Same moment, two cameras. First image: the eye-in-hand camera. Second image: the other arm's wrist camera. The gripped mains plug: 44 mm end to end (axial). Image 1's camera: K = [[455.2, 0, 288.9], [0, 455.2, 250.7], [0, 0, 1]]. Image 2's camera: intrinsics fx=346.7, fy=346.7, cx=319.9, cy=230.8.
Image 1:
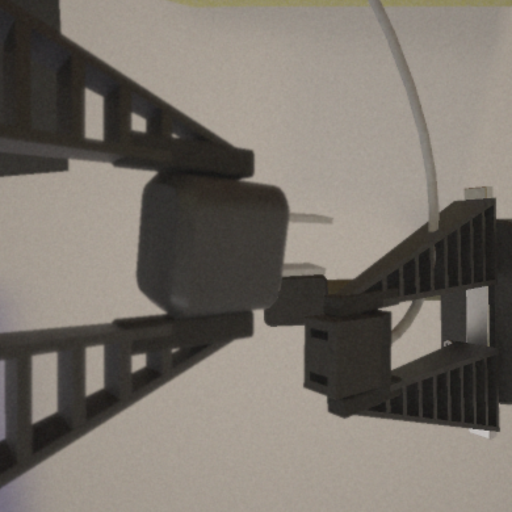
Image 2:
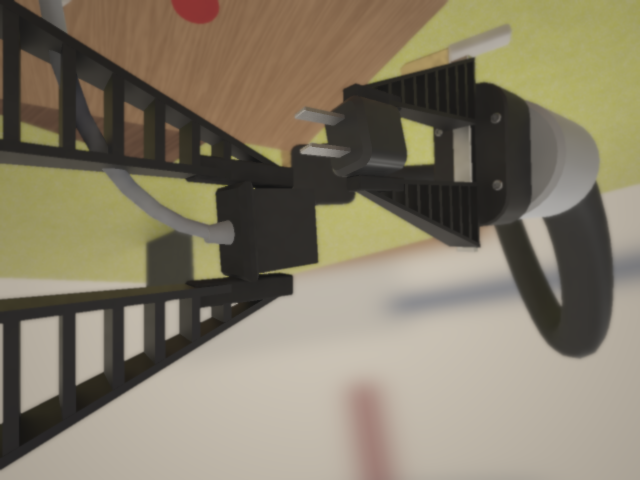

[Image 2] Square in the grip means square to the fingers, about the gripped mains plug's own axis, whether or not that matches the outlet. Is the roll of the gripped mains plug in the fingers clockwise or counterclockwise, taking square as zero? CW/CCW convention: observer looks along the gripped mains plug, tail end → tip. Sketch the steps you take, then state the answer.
Across its tip, its midline runs from (298, 110) to (305, 150)
Square in the fingers, that would run from (301, 108) to (303, 151)
So it's rolled about 11° clockwise
So: clockwise
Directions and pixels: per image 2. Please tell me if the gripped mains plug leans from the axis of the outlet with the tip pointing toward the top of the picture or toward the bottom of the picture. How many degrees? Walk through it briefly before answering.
Tip at (302, 130)
30 mm back along its center line: (363, 139)
If it were straight, that would be at (363, 138)
The difference has a component of 1.2 px toward the bottom of the picture
At about 2.62 px/mm, that's 1.2 / 2.62 = 0.5 mm
Its tail end leans asin(0.5 / 30) = 1° that way, so its tip points toward the top of the picture
So: 1° up
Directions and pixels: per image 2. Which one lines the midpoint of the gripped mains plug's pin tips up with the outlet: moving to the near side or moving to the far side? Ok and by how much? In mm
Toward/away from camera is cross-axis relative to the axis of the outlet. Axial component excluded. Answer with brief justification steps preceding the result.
Tip at (302, 130), outlet at (303, 226)
Gap along the axis ≈ 9.8 mm
Pushed straight in, it lands at (277, 126)
Its miss has a component of 28.1 px to the far side
Scale that way ≈ 1.86 px/mm
Offset = 28.1 / 1.86 = 15.1 mm
So: 15.1 mm to the near side
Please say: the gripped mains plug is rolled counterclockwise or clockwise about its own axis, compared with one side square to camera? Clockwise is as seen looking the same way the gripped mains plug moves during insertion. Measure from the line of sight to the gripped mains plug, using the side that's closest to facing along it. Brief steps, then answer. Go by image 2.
Across its tip, its midline runs from (298, 110) to (305, 150)
Square to the camera, that would run from (304, 108) to (299, 151)
So it's rolled about 29° clockwise
So: clockwise
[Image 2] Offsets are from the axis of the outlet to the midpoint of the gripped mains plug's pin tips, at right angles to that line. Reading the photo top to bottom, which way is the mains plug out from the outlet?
Toward the top
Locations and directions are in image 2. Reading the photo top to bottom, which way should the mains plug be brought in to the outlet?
Toward the bottom
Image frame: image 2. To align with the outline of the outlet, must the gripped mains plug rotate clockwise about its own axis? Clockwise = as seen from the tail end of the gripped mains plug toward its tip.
no
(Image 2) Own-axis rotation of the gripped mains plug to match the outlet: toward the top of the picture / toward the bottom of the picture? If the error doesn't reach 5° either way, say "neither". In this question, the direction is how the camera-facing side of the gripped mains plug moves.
down
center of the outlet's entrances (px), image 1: (318, 356)
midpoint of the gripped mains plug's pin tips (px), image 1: (321, 243)
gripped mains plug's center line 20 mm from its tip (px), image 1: (257, 243)
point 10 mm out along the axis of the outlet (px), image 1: (292, 361)
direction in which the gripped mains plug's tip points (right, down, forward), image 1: [0.77, -0.01, 0.64]
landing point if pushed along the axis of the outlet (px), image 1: (348, 244)
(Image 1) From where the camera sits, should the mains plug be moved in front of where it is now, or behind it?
behind
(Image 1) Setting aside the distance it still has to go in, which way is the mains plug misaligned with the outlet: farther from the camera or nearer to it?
Nearer
